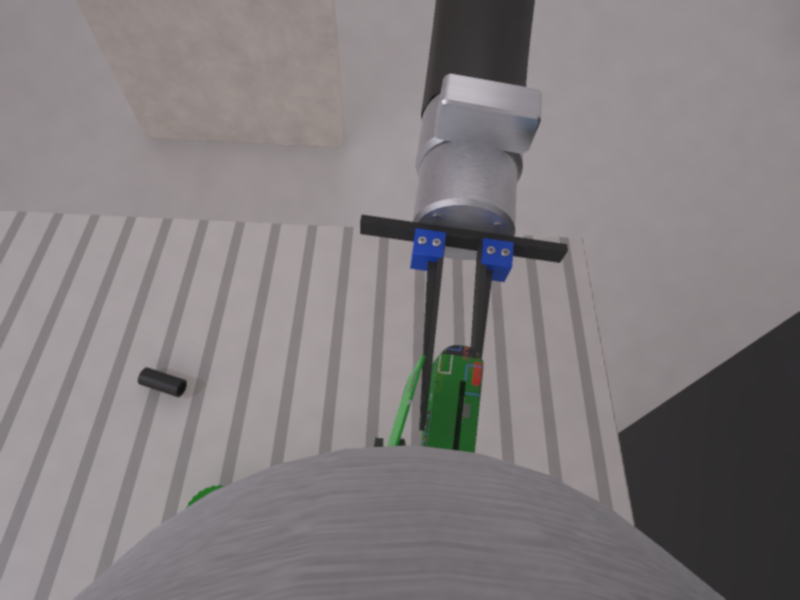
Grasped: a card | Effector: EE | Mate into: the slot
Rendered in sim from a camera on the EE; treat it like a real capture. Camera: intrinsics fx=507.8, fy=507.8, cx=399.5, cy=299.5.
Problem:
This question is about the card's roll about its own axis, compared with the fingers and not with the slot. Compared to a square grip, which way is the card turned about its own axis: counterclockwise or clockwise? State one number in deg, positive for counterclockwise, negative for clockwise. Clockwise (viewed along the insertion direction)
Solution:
-15

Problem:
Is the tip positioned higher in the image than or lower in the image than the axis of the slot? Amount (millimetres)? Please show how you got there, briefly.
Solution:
Tip at (389, 441), slot at (456, 445)
Gap along the axis ≈ 1.3 mm
Pushed straight in, it lands at (389, 441)
Its miss has a component of 4.7 px toward the top of the picture
Scale that way ≈ 2.44 px/mm
Offset = 4.7 / 2.44 = 1.9 mm
Answer: Higher, 1.9 mm

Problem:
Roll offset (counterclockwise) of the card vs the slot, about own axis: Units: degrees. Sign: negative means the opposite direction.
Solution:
-9

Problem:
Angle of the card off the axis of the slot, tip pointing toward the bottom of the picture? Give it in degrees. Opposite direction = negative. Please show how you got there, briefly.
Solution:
Tip at (389, 441)
30 mm back along its center line: (390, 444)
If it were straight, that would be at (390, 444)
The difference has a component of 0.0 px toward the bottom of the picture
At about 2.84 px/mm, that's 0.0 / 2.84 = 0.0 mm
Its tail end leans asin(0.0 / 30) = 0° that way
Answer: 0

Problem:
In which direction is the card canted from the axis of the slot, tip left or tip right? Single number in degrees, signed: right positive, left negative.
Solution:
0
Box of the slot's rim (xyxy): [445, 380, 466, 515]
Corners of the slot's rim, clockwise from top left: (460, 380), (466, 381), (451, 515), (445, 514)
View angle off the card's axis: 2°
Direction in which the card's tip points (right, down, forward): [-0.03, 0.23, 0.97]
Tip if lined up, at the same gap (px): (456, 446)
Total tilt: 0°
